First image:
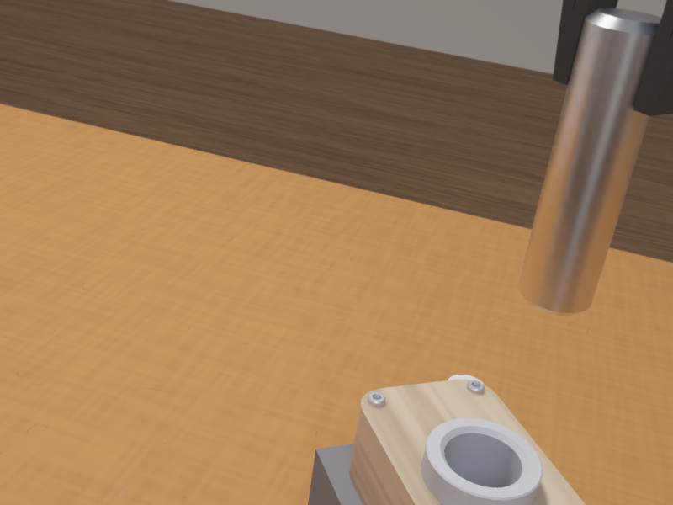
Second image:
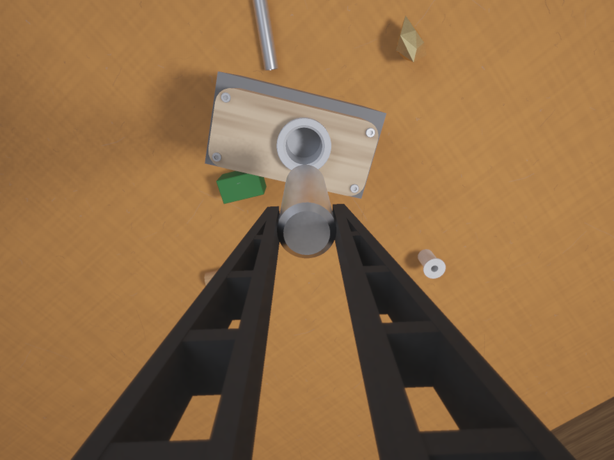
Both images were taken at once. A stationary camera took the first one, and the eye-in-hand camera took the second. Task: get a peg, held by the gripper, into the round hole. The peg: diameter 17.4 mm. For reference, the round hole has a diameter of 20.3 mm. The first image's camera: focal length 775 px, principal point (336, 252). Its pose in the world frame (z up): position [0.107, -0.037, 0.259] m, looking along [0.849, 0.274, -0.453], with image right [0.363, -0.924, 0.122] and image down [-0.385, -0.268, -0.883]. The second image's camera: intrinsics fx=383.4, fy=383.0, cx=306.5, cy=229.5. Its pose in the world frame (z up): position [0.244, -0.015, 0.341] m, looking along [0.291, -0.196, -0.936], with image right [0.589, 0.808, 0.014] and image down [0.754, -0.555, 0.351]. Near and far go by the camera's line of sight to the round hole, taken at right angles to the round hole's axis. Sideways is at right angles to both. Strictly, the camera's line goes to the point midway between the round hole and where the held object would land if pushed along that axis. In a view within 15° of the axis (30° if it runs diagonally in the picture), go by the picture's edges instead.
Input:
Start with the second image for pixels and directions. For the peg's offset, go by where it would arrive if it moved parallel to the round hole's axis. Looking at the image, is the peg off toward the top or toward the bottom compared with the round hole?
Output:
It's off toward the bottom of the image.

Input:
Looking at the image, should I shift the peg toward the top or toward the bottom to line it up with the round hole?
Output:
Shift it toward the top of the image.

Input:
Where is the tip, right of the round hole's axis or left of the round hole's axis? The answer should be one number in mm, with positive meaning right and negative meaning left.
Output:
0

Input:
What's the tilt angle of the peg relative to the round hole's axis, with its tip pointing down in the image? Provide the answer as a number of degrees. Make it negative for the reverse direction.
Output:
1.1

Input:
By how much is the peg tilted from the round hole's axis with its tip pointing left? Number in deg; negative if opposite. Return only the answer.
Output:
-0.2
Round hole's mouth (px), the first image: (484, 455)
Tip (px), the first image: (552, 300)
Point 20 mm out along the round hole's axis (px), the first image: (501, 393)
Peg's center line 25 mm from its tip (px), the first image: (579, 205)
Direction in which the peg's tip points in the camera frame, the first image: [-0.11, 0.88, 0.46]
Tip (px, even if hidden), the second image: (305, 183)
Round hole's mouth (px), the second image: (303, 146)
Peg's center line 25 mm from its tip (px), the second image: (305, 197)
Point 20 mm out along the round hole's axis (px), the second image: (304, 152)
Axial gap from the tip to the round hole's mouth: 44 mm
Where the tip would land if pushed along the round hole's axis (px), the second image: (304, 164)
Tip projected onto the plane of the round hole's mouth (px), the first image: (510, 444)

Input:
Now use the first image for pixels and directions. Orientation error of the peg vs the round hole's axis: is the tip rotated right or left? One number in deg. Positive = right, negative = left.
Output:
0.5

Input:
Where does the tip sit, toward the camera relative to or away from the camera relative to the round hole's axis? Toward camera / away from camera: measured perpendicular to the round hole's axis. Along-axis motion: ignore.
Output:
Away

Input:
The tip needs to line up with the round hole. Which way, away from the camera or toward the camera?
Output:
Toward
